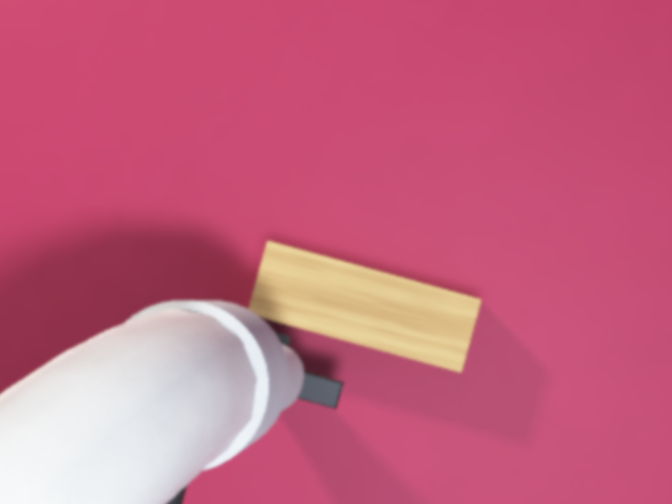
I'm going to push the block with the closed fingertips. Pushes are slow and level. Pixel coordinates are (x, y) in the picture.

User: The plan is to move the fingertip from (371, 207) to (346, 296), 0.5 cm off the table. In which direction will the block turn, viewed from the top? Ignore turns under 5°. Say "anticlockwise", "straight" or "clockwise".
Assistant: anticlockwise
